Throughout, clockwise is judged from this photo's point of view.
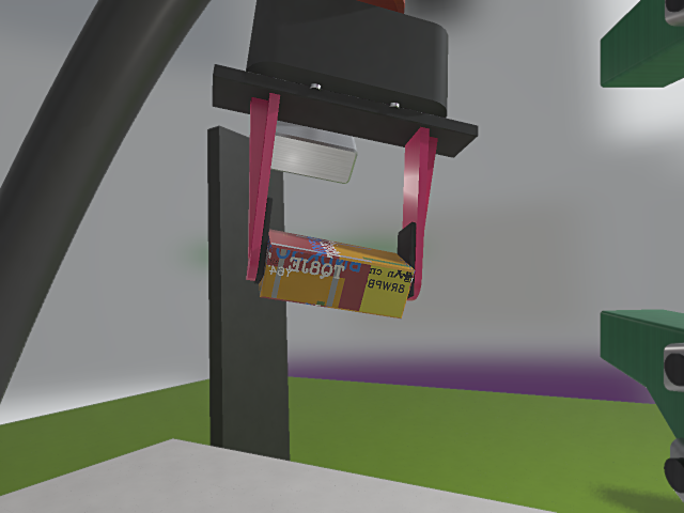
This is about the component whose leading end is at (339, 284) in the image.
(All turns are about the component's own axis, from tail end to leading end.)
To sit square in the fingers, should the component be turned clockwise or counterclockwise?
counterclockwise
